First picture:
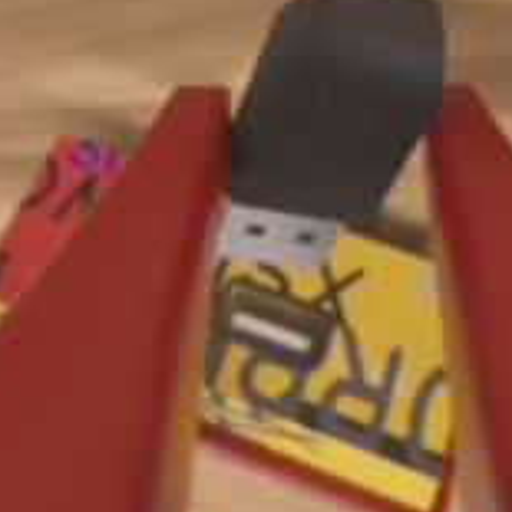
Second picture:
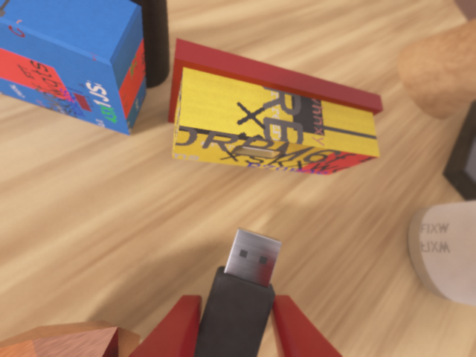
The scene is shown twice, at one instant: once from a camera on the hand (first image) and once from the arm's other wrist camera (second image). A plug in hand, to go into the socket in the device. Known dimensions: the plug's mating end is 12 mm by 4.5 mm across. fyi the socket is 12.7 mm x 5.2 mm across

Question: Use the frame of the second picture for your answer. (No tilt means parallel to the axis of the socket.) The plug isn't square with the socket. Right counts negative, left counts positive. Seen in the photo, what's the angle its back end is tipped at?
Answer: 19°
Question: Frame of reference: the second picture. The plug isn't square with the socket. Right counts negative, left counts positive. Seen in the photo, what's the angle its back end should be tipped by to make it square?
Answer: -19°
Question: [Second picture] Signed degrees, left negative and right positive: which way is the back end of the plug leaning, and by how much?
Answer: -19°
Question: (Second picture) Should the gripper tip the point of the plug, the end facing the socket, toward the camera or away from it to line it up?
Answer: Away from it
